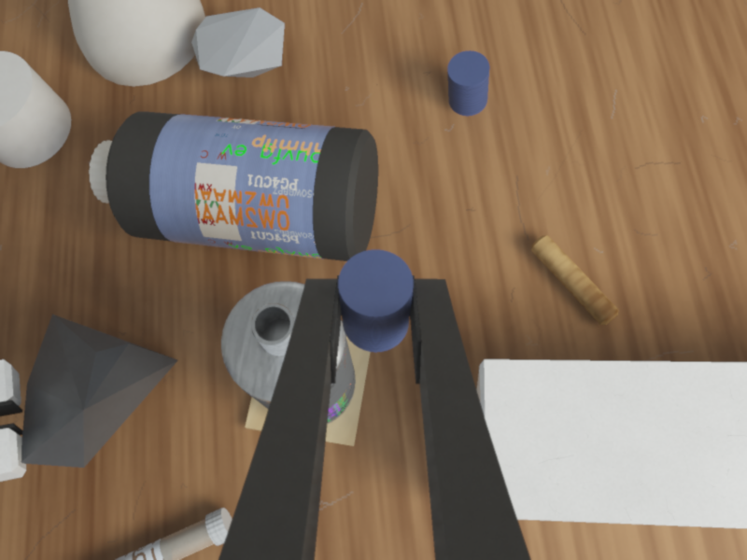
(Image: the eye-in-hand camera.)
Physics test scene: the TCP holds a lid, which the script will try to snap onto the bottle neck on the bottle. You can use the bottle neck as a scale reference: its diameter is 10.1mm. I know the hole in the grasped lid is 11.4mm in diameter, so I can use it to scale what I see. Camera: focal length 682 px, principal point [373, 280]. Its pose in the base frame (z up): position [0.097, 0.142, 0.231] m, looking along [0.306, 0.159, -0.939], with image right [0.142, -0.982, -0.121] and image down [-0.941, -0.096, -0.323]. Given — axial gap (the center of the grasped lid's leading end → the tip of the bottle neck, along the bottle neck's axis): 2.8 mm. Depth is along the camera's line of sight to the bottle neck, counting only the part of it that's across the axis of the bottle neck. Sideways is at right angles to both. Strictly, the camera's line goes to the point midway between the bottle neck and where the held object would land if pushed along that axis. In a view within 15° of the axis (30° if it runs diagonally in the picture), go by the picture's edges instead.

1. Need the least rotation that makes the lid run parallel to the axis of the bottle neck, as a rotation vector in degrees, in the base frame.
[0, -9, -1]
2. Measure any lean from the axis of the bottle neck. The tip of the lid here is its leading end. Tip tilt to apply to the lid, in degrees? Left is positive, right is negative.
-3.9°
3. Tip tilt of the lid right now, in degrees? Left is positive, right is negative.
+3.9°
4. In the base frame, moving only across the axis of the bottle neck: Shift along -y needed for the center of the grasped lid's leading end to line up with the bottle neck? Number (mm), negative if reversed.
-23.7
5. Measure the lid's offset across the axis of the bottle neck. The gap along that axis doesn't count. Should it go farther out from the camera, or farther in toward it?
Farther out from the camera, 8.5 mm.
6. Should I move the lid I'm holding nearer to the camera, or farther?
I should move it farther.
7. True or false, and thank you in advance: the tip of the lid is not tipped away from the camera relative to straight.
True
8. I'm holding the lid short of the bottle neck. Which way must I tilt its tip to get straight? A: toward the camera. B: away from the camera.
B
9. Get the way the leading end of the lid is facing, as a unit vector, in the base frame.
[-0.15, 0.10, -0.98]
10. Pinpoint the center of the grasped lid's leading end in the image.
[375, 321]
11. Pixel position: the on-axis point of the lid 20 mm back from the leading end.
[375, 282]
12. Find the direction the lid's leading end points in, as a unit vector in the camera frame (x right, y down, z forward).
[0.00, 0.45, 0.89]
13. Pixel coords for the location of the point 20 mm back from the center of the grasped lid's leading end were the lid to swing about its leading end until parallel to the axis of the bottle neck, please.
[374, 296]
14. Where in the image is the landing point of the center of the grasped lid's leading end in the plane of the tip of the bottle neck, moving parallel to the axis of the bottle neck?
[375, 324]
